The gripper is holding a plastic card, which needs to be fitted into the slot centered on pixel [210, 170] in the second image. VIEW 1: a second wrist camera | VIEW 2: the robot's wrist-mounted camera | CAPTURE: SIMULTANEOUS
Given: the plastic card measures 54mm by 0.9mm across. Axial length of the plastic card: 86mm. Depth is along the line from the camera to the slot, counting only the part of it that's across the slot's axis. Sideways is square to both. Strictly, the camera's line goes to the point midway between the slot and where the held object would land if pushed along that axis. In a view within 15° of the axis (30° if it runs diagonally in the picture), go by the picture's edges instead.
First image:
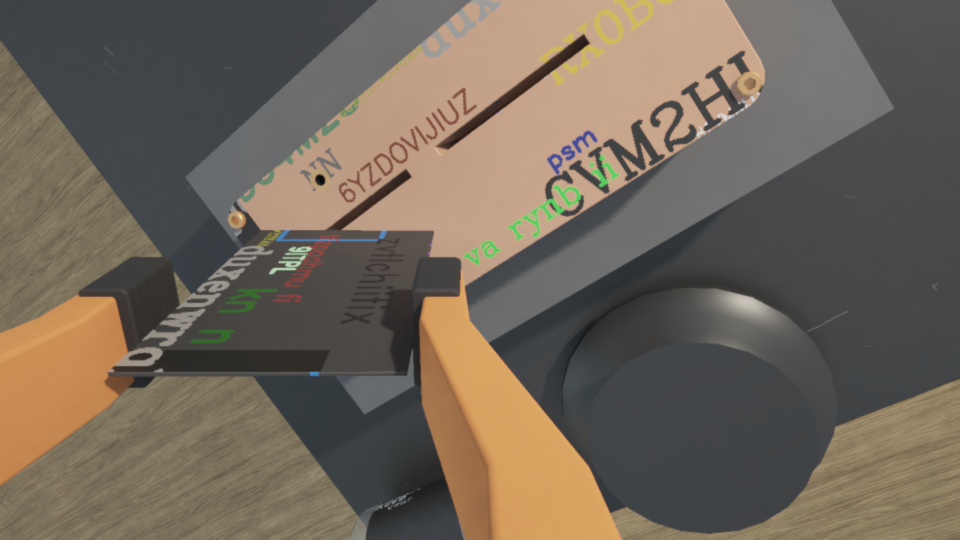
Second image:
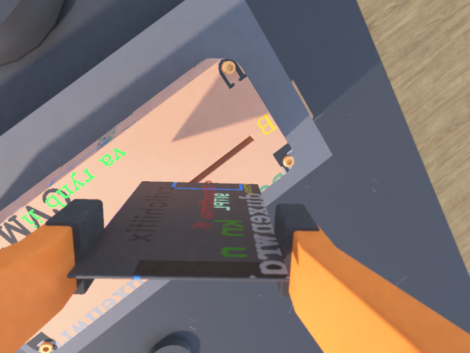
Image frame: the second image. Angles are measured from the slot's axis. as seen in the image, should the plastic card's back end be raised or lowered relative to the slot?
it should be lowered.

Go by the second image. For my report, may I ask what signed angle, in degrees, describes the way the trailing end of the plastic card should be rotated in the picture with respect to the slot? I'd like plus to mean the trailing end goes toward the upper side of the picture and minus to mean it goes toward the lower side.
-4°

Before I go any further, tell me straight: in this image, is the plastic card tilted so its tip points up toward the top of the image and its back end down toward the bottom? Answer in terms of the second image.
No

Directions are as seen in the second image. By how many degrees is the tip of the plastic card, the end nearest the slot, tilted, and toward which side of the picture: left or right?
15° to the right

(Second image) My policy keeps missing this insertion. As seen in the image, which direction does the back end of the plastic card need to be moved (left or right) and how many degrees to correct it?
Right, 15 degrees

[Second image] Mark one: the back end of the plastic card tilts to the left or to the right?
left

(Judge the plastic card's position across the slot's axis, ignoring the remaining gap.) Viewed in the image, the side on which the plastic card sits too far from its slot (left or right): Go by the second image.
Left

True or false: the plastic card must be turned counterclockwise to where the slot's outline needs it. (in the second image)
True
